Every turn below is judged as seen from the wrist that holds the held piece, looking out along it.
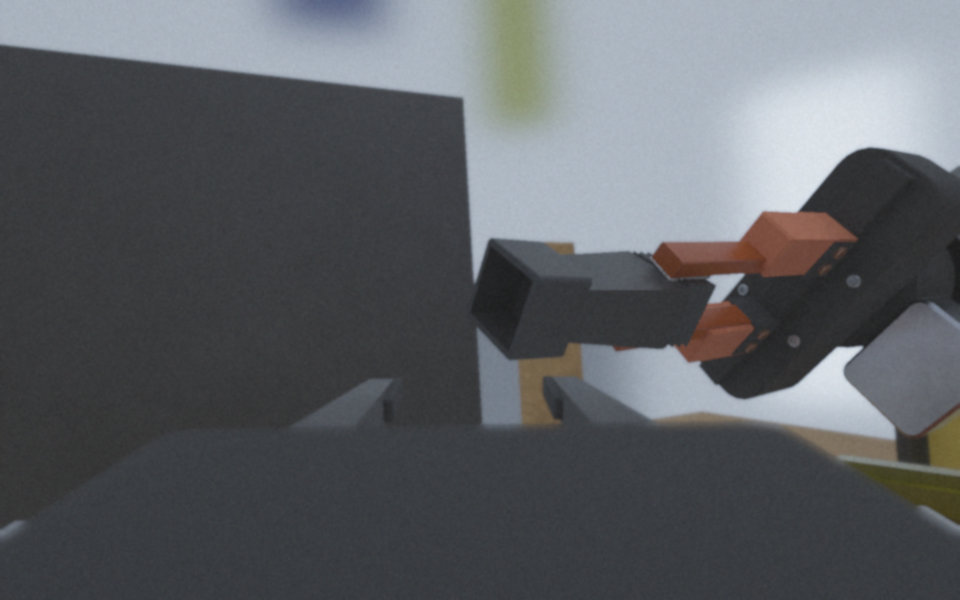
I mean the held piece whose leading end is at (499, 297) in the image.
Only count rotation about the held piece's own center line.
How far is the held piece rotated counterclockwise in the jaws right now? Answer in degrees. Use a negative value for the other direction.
-16
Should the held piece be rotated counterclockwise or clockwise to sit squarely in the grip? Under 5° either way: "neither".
counterclockwise
